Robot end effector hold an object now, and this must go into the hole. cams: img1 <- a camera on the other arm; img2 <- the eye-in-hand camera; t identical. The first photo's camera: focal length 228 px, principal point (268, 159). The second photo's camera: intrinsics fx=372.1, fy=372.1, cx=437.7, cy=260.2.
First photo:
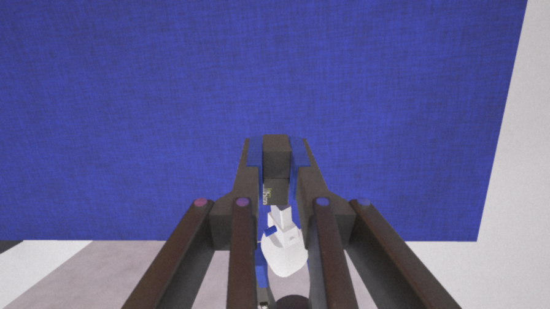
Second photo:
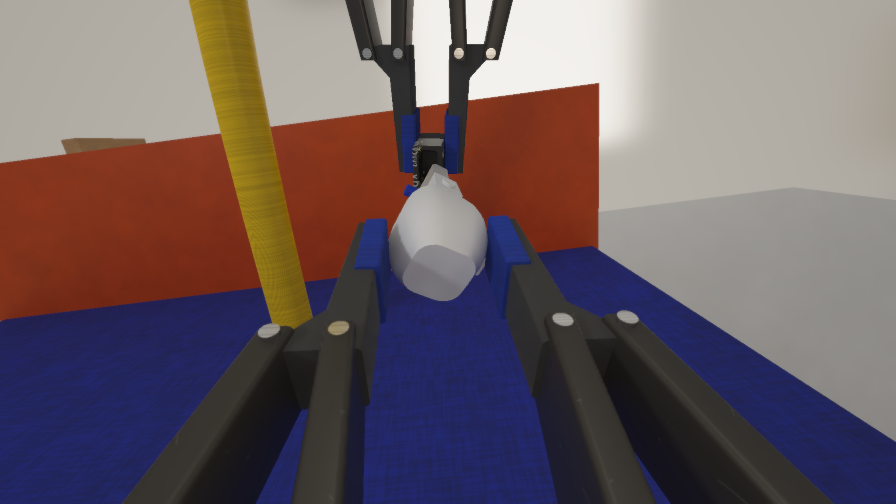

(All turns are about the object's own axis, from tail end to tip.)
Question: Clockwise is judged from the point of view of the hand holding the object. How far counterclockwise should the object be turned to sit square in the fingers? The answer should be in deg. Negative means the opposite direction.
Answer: 27
